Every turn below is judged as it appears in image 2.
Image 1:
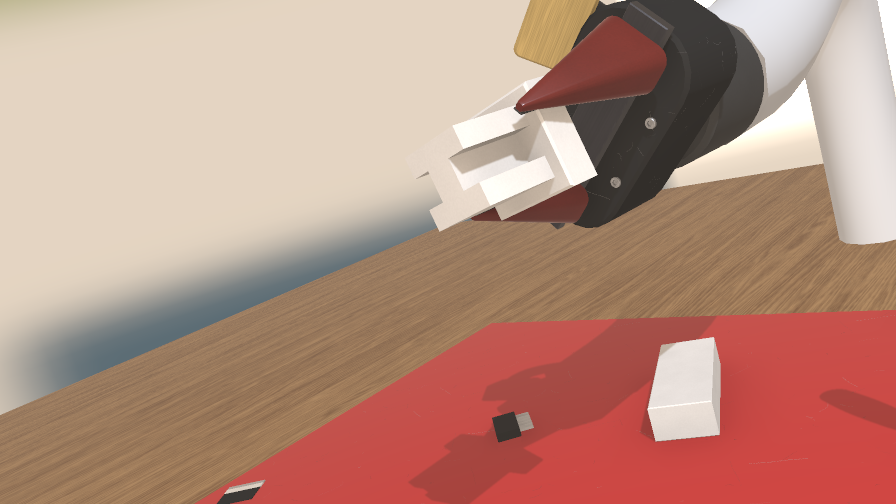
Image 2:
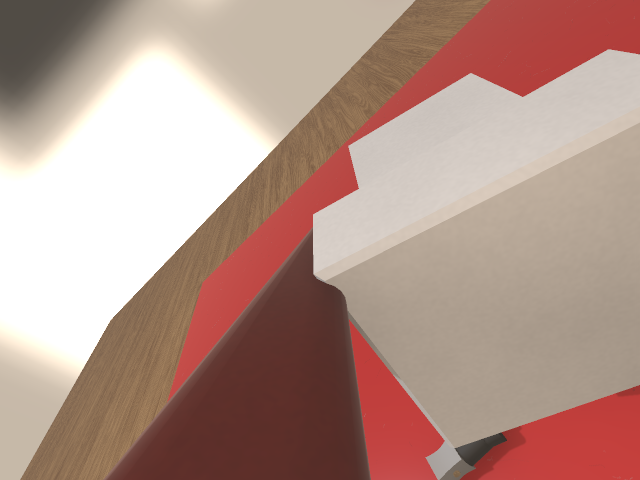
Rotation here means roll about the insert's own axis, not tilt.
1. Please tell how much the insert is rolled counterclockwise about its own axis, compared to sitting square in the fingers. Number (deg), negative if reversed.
30

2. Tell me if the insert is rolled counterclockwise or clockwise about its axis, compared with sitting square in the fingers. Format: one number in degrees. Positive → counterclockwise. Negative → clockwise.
30
